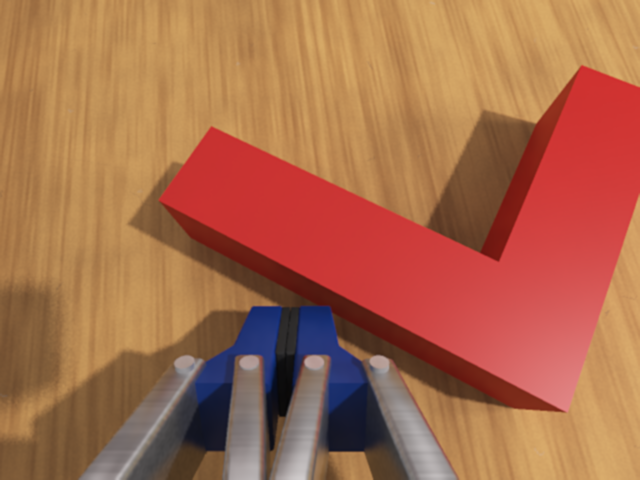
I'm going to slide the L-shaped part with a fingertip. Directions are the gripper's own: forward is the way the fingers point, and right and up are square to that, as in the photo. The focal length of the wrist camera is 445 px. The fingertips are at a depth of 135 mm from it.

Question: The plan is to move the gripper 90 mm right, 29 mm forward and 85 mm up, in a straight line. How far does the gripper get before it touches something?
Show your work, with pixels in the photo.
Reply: Path of the gripper's tip: [292, 336] to [608, 24]
Height above the table: 19 mm to 57 mm
After 4 mm, a finger hits the L-shaped part at [339, 297].
Answer: About 4 mm

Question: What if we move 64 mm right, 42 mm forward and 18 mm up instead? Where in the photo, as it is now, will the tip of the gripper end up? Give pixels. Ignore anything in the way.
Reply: [469, 228]
